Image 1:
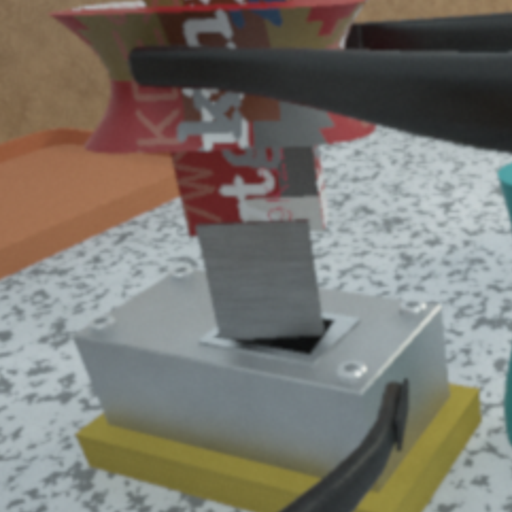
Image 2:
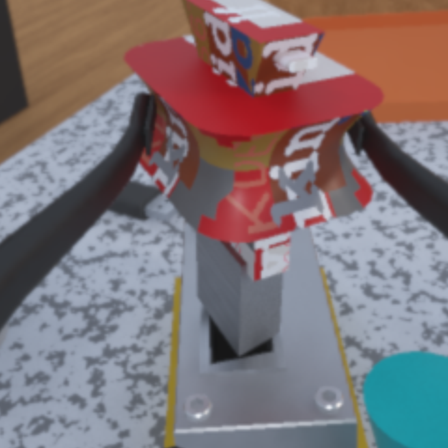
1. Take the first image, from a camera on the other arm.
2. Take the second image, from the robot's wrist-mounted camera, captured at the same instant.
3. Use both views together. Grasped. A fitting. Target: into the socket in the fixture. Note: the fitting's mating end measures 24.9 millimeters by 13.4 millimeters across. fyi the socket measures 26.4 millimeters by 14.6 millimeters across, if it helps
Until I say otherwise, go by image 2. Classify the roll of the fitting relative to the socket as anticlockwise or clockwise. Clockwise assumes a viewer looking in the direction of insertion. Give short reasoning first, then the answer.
Across its tip, its midline runs from [217, 326] to [259, 311]
Matched to the socket, that would run from [215, 318] to [262, 318]
So it's rolled about 26° anticlockwise
Answer: anticlockwise

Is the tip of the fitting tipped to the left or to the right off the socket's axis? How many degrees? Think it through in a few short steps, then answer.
Tip at [238, 318]
50 mm back along its center line: [243, 154]
If it were straight, that would be at [225, 155]
The difference has a component of 17.4 px to the right
At about 4.17 px/mm, that's 17.4 / 4.17 = 4.2 mm
Its top leans asin(4.2 / 50) = 5° that way, so its tip points to the left
Answer: left, 5°

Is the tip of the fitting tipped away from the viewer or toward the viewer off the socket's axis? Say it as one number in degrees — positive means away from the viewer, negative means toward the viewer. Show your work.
Tip at [238, 318]
50 mm back along its center line: [243, 154]
If it were straight, that would be at [225, 155]
The difference has a component of 0.3 px toward the viewer
At about 2.0 px/mm, that's 0.3 / 2.0 = 0.2 mm
Its top leans asin(0.2 / 50) = 0° that way
Answer: 0
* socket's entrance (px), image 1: [279, 329]
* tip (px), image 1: [277, 325]
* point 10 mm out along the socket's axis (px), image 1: [271, 293]
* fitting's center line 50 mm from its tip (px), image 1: [241, 113]
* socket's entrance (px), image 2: [239, 322]
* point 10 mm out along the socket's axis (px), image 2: [237, 292]
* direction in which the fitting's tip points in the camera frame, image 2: [0.00, 0.92, 0.40]
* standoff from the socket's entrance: 1.0 mm
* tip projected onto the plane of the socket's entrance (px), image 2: [239, 321]
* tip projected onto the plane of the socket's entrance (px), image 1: [278, 329]

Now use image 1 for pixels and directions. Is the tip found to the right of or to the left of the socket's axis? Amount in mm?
left, 0.4 mm
